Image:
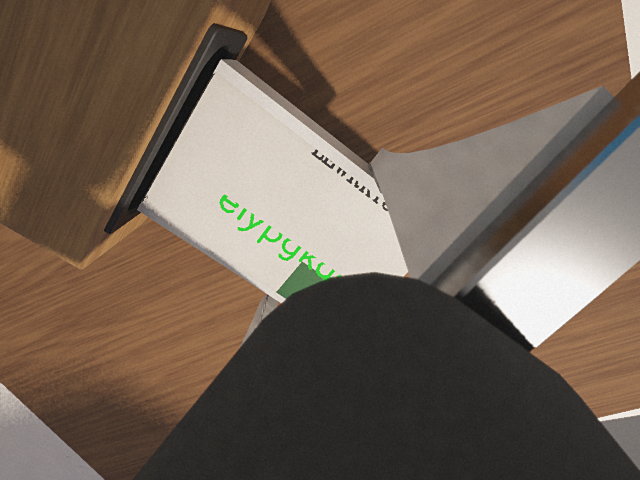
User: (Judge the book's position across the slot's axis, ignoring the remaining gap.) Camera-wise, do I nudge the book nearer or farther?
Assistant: nearer
